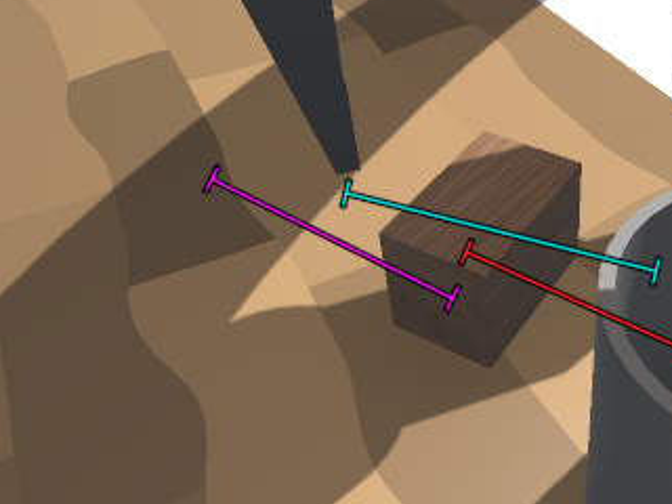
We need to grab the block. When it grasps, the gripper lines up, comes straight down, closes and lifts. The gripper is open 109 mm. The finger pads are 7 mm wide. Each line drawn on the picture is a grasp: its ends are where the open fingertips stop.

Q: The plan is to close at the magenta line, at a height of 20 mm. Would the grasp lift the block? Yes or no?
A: No
